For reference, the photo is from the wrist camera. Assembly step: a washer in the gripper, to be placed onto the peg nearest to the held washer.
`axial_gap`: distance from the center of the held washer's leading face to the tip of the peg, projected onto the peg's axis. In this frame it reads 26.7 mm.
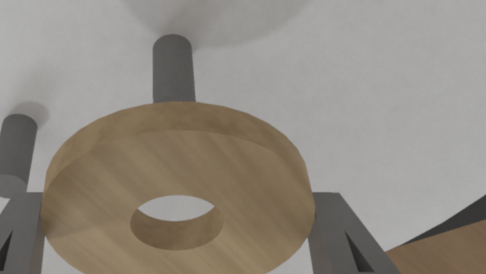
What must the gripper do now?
Move the washer 9.1 mm away from the viewer. Then push it straight on.
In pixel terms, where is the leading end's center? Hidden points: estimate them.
[175, 194]
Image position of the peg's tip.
[174, 110]
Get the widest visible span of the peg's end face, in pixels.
43
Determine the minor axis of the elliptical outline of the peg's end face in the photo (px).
31
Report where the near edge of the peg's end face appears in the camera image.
[174, 94]
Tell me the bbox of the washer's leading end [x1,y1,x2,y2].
[44, 100, 308, 265]
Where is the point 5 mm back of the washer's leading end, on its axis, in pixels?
[176, 222]
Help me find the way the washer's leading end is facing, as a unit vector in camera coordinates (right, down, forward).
[0.01, -0.70, 0.72]
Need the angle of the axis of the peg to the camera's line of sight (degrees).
45
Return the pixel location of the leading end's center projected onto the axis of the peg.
[179, 230]
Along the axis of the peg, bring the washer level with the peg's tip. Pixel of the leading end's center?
[171, 73]
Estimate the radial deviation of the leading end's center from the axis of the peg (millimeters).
9.1
